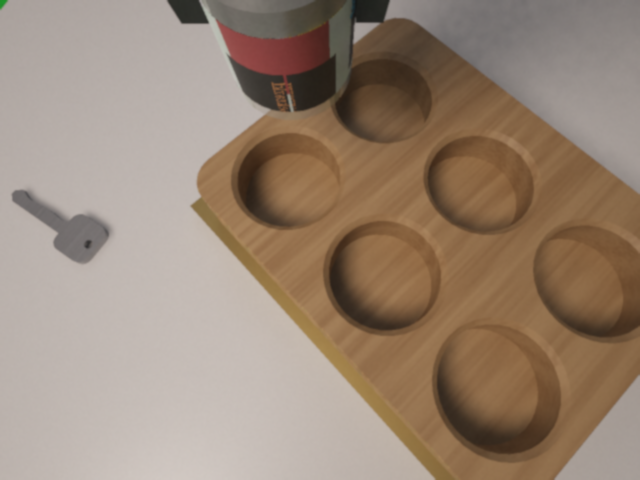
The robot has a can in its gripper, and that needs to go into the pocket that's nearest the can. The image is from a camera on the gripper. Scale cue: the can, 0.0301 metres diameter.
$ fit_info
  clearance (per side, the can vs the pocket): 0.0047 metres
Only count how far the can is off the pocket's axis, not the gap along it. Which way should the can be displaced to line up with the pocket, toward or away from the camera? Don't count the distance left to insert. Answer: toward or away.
toward
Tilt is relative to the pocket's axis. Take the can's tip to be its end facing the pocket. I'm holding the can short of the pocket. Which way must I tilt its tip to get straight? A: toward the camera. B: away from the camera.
A
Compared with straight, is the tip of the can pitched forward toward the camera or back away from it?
The tip is pitched back away from the camera.
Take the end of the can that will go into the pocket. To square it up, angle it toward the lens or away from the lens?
Toward the lens
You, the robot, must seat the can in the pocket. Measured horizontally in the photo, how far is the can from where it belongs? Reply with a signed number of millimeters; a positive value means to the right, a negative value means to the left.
+7.9 mm
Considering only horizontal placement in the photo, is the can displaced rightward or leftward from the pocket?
It's displaced rightward.
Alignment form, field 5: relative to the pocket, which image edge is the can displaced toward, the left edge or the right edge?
Right edge
